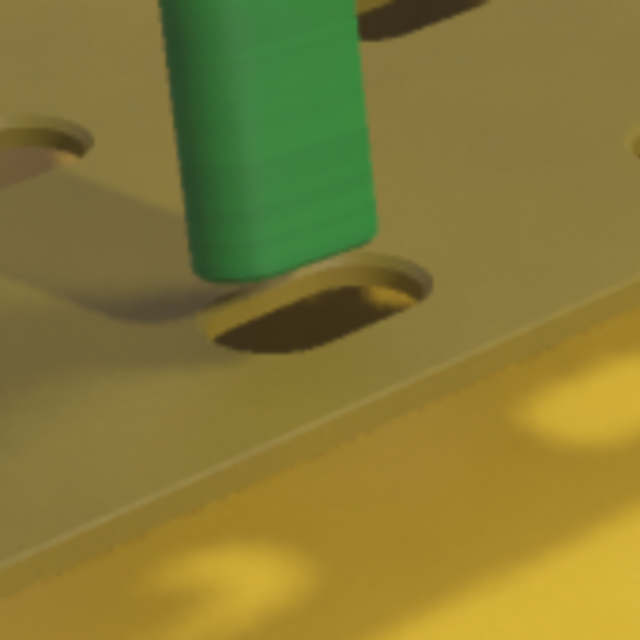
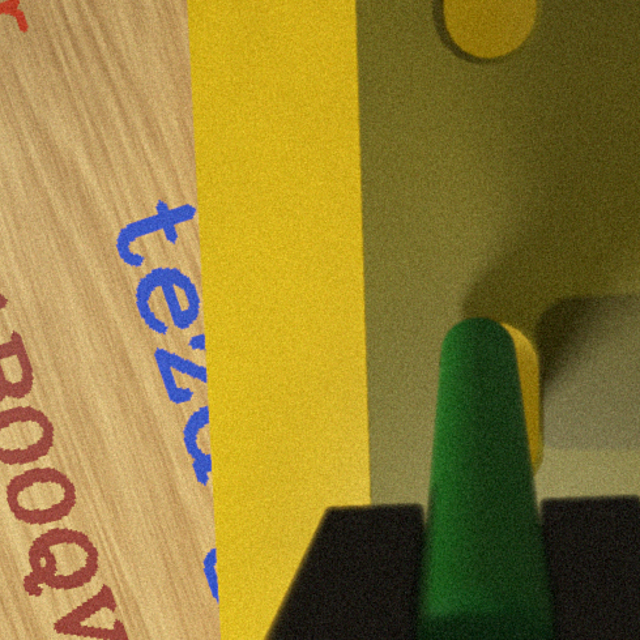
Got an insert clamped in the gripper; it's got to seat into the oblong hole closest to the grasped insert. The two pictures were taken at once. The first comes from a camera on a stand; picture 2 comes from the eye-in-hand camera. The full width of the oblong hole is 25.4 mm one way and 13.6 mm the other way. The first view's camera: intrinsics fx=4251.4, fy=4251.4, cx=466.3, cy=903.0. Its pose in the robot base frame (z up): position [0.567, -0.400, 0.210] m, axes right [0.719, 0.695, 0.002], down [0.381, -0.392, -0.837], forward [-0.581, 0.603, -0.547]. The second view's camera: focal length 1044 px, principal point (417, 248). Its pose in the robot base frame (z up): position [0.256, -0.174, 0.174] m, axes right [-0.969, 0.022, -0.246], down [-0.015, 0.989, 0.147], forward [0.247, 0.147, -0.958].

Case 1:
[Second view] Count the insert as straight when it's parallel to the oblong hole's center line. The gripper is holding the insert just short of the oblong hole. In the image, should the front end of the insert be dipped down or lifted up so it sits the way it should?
down
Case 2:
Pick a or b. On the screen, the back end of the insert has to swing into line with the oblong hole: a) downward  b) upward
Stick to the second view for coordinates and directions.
b
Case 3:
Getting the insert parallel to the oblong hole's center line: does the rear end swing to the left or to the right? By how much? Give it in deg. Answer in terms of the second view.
11.4° left
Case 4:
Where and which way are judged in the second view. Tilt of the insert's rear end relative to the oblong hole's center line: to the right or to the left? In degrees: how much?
11.4° right
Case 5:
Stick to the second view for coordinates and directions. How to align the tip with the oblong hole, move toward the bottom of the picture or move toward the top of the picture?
Down
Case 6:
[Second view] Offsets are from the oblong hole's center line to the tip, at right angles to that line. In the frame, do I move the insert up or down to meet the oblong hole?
down
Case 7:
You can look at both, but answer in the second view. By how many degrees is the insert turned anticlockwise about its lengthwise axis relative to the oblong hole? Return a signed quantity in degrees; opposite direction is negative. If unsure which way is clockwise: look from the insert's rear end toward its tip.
+2.0
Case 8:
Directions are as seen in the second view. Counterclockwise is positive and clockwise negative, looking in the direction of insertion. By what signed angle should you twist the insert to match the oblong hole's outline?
-2.0°
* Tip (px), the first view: (287, 257)
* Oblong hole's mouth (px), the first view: (315, 302)
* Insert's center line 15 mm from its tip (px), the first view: (270, 108)
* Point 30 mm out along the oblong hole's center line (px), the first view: (310, 20)
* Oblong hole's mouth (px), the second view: (491, 406)
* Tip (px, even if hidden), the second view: (480, 391)
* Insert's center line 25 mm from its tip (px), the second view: (482, 463)
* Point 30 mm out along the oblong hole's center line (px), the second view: (446, 479)
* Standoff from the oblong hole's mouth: 6 mm
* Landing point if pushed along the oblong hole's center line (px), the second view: (488, 379)
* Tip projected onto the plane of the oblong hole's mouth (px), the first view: (288, 315)
